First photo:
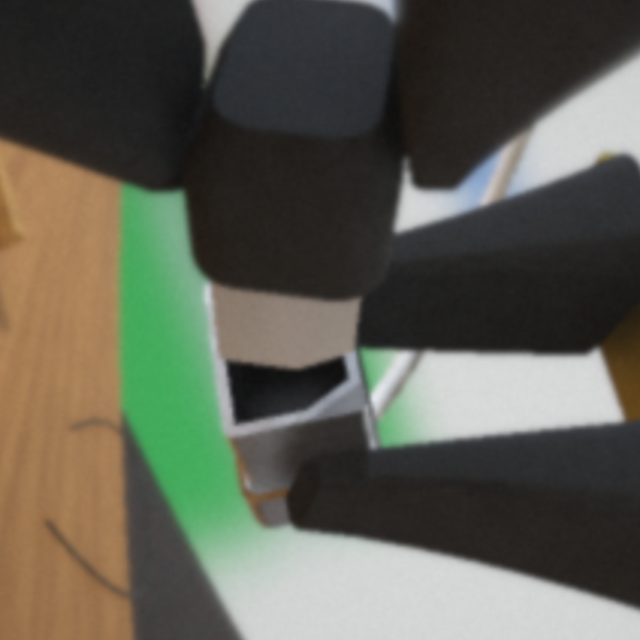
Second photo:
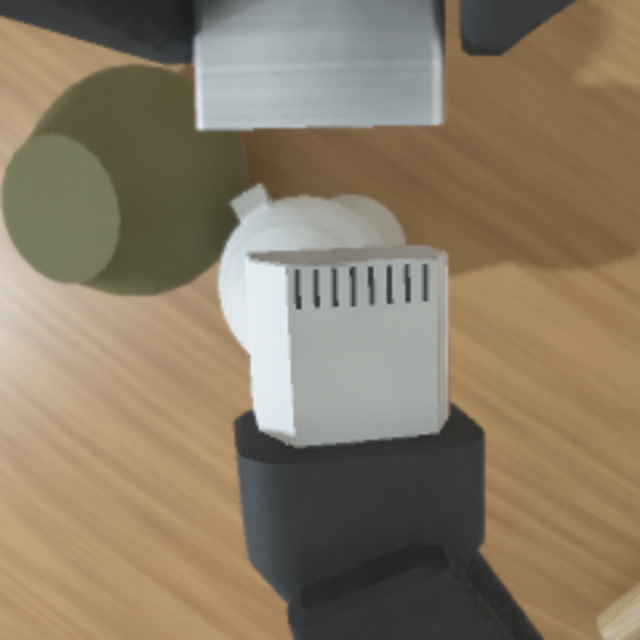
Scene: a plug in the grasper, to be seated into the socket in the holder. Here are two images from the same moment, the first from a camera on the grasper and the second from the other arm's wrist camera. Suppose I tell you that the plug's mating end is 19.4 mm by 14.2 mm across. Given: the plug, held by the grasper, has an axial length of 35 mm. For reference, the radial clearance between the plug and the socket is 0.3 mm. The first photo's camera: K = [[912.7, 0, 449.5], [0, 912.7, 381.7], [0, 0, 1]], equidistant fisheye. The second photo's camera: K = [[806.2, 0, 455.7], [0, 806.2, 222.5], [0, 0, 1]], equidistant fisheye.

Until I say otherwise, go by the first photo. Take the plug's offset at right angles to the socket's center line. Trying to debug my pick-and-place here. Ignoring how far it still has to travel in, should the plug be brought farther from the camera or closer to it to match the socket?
Farther
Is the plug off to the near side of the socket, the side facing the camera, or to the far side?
near
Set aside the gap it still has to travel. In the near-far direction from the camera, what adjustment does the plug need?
Move it farther from the camera.
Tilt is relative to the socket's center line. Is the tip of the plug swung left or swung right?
It's swung left.
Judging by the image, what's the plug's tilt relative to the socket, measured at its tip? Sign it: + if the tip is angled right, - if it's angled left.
-8°
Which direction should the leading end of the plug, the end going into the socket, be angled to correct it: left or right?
right
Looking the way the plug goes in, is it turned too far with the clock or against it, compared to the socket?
With it
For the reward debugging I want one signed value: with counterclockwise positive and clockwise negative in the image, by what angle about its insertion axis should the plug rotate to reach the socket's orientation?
17°
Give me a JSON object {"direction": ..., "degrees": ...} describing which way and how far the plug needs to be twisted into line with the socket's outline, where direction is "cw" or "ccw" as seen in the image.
{"direction": "ccw", "degrees": 17}
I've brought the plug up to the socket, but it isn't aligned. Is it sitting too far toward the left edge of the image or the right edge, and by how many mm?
The right edge, 3.2 mm
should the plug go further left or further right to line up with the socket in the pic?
further left
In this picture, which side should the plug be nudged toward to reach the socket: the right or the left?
It should be nudged toward the left.
